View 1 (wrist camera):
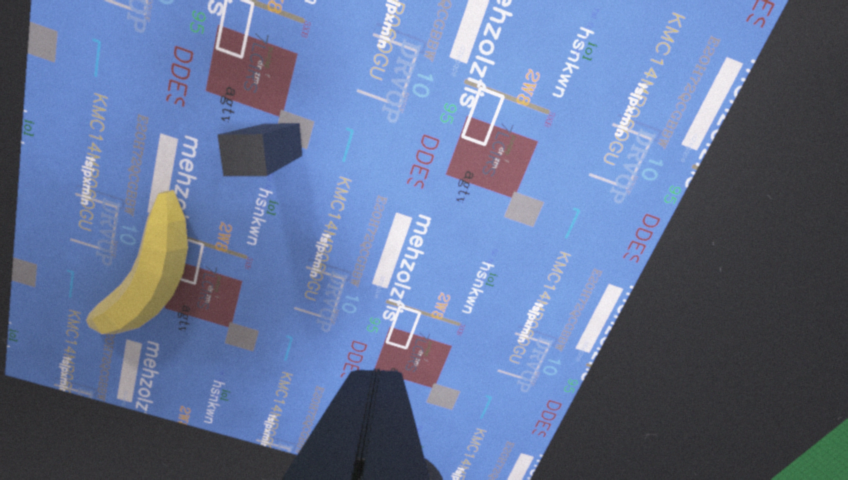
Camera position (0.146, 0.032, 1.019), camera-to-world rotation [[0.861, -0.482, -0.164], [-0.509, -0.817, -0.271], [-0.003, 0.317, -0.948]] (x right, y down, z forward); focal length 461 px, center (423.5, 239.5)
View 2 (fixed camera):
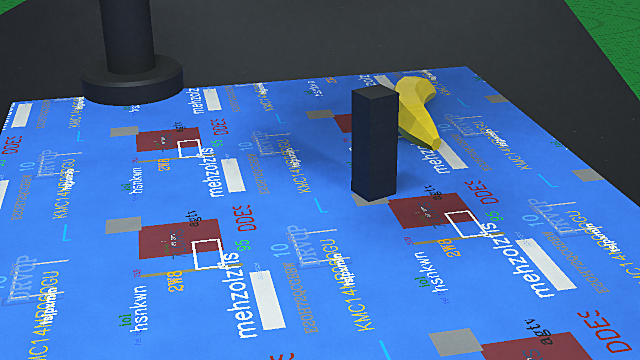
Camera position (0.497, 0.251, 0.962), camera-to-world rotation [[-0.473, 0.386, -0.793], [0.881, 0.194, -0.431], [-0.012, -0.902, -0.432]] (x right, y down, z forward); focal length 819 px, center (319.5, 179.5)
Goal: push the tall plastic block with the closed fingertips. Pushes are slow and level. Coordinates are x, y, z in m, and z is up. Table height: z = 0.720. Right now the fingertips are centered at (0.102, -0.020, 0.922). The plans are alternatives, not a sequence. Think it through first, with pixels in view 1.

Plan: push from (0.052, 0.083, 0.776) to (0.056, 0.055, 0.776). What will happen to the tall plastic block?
Center of mass: (265, 146)
Path: (212, 95) to (252, 141)
The push is 0.056 m up, and the edge of the base is 0.012 m past the center of mass.
Tipping takes table friction over about 0.2, and most tables have more.
Answer: It starts to tip over.

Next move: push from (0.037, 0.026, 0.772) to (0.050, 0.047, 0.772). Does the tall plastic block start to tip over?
Center of mass: (265, 146)
Path: (259, 203) to (256, 157)
The push is 0.052 m up, and the edge of the base is 0.010 m past the center of mass.
Tipping takes table friction over about 0.2, and most tables have more.
Answer: Yes.

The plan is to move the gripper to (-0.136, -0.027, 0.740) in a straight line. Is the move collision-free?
Path of the gripper's tip: (376, 377) to (124, 375)
Height above the table: 0.202 m to 0.020 m
Nothing is in the way.
Answer: Yes.
